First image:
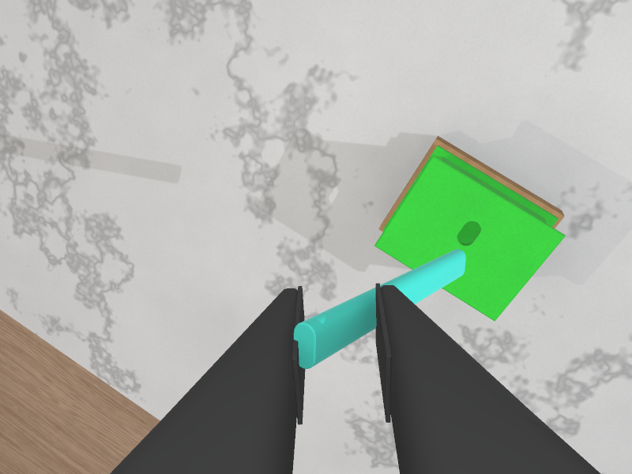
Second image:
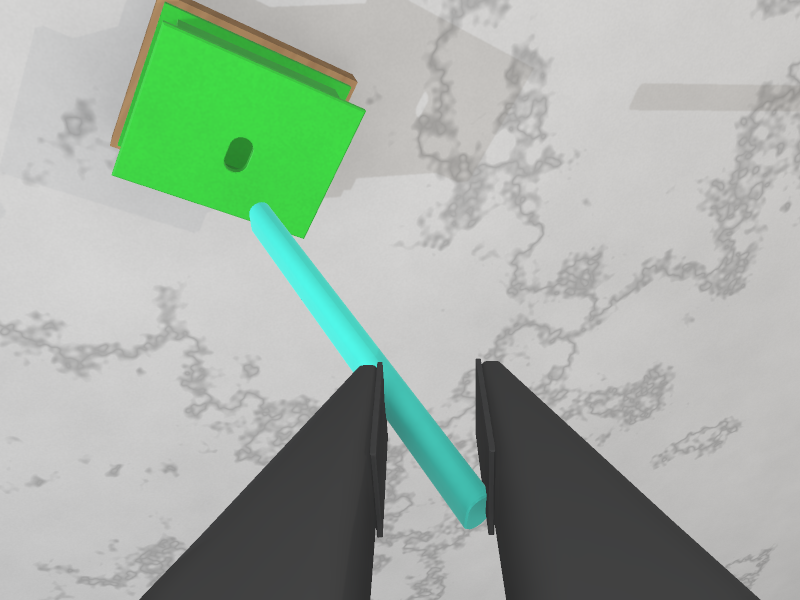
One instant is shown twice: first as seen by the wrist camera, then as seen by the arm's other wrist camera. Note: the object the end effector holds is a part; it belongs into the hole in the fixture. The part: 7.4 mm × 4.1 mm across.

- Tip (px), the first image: [457, 263]
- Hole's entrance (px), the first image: [468, 233]
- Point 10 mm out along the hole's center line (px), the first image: [467, 244]
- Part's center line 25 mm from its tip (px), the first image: [420, 282]
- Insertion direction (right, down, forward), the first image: [0.28, -0.32, 0.90]
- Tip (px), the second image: [260, 218]
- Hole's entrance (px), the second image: [238, 155]
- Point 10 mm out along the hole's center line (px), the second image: [241, 173]
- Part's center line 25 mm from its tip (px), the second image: [318, 296]
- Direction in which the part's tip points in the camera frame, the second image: [-0.52, -0.60, 0.61]
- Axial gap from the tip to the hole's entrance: 28.5 mm
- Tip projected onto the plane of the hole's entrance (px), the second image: [248, 159]
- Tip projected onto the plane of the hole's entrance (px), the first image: [462, 229]

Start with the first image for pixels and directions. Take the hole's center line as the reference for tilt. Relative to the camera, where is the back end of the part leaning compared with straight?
Toward the camera

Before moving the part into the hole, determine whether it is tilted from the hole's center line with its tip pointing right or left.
Right

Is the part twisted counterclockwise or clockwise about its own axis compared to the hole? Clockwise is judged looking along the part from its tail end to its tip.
Counterclockwise

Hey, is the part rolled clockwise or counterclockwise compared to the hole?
Counterclockwise

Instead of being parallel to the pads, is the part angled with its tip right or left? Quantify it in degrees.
31° right

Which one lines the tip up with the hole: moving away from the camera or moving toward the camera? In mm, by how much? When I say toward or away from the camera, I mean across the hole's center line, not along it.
1.2 mm away

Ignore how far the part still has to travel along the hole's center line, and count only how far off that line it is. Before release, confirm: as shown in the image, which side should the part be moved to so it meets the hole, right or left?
Right

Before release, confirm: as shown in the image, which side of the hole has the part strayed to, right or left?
Left
